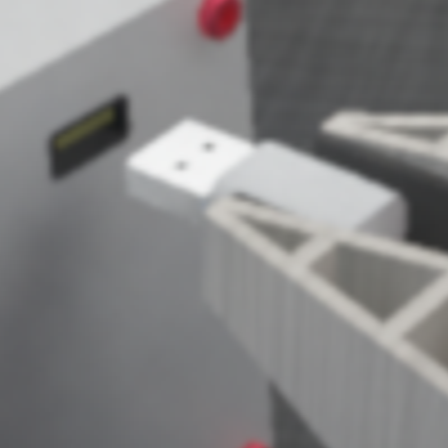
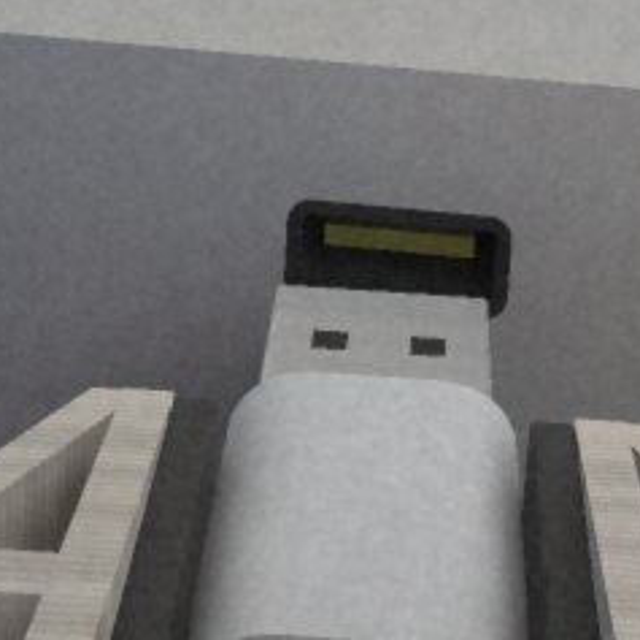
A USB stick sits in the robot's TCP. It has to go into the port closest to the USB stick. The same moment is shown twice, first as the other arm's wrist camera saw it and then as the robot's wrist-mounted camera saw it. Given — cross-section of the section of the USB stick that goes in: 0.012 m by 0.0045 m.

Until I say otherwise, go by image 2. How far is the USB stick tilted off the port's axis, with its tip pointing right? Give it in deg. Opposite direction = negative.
-5

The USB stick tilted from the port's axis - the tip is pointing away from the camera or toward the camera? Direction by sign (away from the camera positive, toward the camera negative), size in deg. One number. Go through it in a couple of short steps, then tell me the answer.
If it were straight, the USB stick would be seen about 26° from end-on
It's seen about 30° from end-on
Its tail end leans 30 - 26 = 4° away from the camera, so its tip points toward the camera
Answer: -4

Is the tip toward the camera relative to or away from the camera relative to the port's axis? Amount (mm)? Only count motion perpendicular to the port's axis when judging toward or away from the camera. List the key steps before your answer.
Image 2: tip at (380, 325), port at (397, 259)
Image 1: tip at (156, 156), port at (89, 136)
Let g be the gap along the axis, d the offset away from image 2's camera, and s the offset to the right in image 2
s ≈ -0.1 mm
In image 2 it looks 3.8 mm out along the axis: 0.4 g + 0.92 d = 3.8
In image 1 it looks 8.3 mm out along the axis: 0.77 g + 0.31 d + 0.56 s = 8.3
Solving: g = 11.1 mm, d = -0.7 mm
Answer: toward, 0.7 mm
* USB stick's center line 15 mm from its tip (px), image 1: (258, 198)
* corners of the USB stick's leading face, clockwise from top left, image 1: (125, 162), (187, 120), (187, 151), (125, 194)
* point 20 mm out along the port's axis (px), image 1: (213, 183)
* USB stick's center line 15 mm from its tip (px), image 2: (369, 487)
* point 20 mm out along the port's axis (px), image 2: (360, 413)
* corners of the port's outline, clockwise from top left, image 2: (302, 213), (497, 231), (491, 305), (298, 286)
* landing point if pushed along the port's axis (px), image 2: (398, 248)
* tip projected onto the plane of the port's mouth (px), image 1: (89, 131)
